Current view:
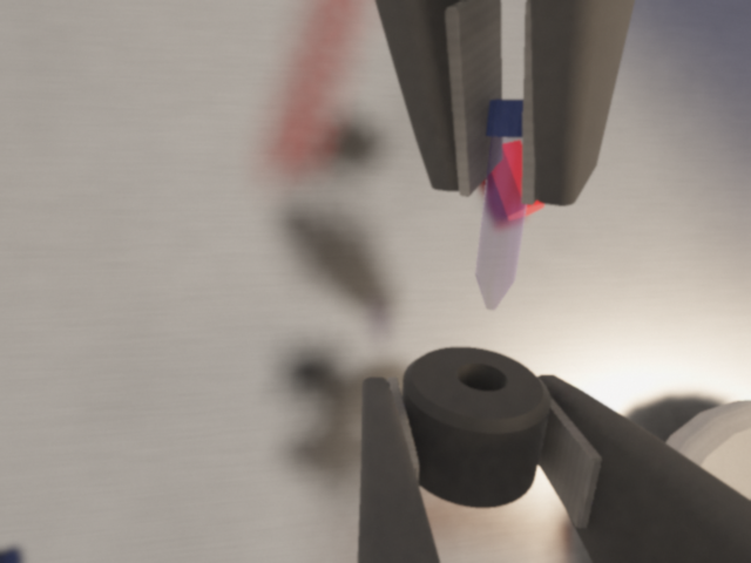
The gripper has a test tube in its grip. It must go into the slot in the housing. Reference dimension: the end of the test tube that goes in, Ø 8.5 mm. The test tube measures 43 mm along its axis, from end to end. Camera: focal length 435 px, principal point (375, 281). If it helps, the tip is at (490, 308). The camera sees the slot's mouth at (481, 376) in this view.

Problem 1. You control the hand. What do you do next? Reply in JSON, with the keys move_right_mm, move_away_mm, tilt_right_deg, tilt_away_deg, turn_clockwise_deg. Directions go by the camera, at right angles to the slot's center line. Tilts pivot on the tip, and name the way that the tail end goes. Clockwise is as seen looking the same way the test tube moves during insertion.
{"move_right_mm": 0.0, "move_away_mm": -0.2, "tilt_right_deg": 0, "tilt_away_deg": 0, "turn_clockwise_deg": 0}
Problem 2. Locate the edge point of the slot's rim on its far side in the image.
(483, 364)
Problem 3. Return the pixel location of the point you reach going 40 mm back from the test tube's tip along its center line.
(516, 117)
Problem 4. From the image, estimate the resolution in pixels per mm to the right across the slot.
4.4
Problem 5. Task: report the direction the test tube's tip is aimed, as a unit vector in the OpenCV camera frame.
[-0.03, 0.94, 0.35]
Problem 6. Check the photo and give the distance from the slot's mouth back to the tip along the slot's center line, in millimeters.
17.7 mm
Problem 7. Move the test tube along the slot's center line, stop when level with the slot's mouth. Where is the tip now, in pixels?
(481, 376)
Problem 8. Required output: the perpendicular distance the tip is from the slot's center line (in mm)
0.2 mm
